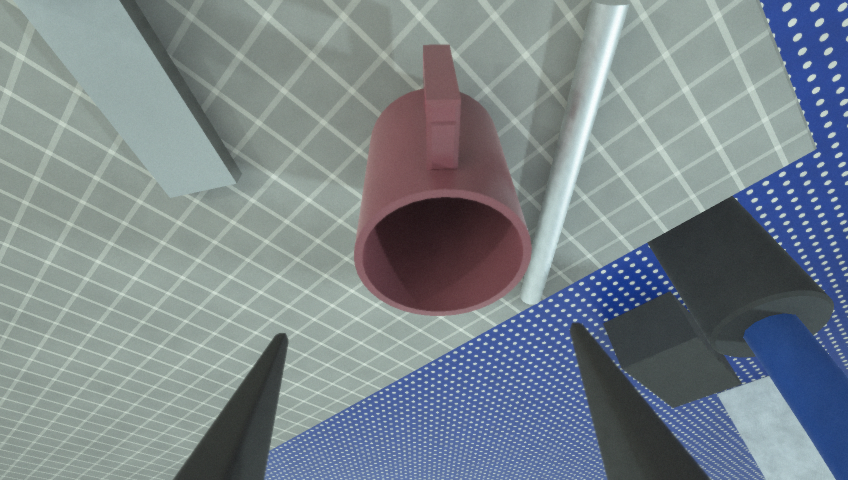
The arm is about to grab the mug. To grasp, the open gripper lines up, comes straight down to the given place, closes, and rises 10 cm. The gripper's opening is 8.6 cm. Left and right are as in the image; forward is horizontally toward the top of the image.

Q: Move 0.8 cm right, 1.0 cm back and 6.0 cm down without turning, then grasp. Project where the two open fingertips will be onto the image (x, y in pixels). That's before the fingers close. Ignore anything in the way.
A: (342, 231) and (544, 224)

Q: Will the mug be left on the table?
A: No.
